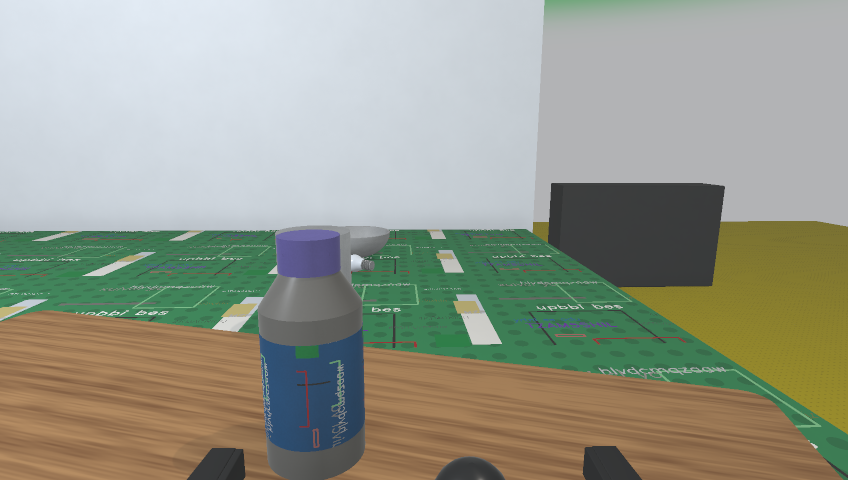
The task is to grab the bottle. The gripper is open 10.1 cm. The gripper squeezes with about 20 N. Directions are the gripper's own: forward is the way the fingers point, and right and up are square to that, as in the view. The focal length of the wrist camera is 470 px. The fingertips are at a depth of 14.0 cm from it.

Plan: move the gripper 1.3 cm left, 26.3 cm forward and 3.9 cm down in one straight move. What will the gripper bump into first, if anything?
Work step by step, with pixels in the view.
Path of the gripper's tip: (415, 461) to (400, 301)
Height above the table: 5.5 cm to 1.6 cm
After 6.3 cm, a finger hits the bottle at (290, 395).
Answer: The bottle

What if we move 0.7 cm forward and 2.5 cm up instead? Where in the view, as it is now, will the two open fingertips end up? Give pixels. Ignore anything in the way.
(247, 373) and (581, 372)
